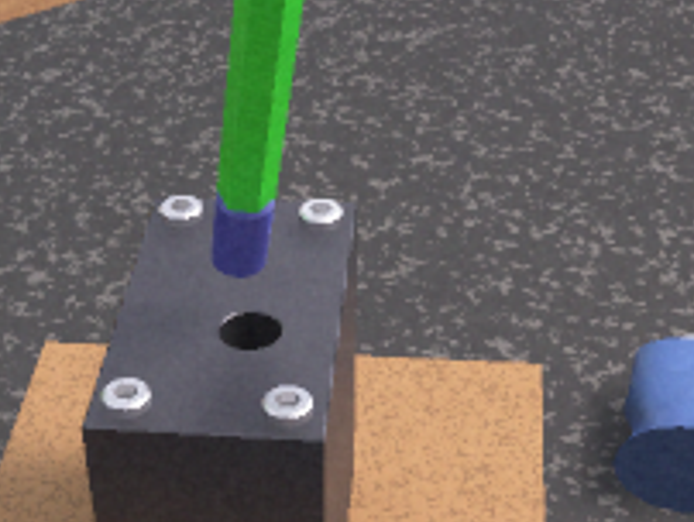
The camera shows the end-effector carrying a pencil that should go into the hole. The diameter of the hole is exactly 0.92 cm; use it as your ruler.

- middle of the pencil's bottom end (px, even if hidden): (238, 260)
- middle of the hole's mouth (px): (250, 330)
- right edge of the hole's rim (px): (281, 328)
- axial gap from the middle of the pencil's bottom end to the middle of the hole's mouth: 11 mm
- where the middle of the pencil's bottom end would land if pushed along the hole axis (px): (241, 320)
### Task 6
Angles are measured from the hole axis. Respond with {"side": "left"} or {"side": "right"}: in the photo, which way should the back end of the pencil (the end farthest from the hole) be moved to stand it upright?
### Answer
{"side": "left"}
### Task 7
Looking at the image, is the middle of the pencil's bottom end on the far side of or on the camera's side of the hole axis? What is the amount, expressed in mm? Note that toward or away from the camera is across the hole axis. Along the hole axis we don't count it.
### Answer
far side, 3 mm
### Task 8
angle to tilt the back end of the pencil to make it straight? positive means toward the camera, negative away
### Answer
-14°
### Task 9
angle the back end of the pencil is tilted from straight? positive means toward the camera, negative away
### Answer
+14°
